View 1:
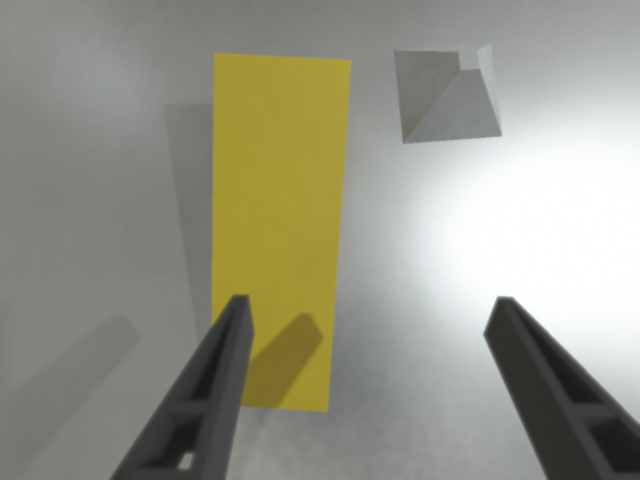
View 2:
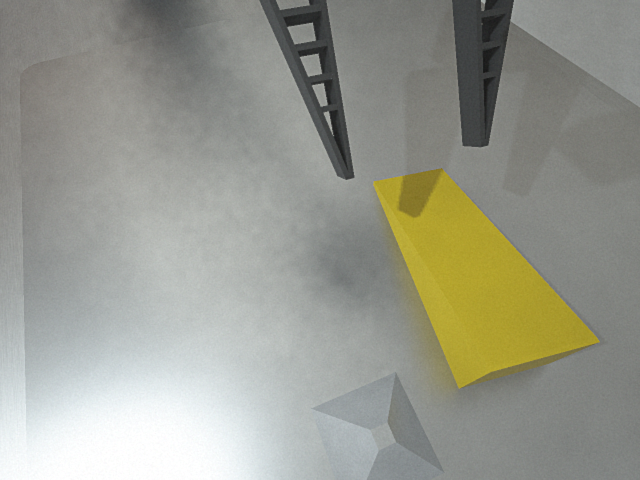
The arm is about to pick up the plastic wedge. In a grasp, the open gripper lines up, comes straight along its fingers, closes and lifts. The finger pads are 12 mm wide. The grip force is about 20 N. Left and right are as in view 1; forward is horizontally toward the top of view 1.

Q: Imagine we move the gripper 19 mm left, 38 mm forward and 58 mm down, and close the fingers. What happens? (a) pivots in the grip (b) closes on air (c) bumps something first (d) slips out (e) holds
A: c
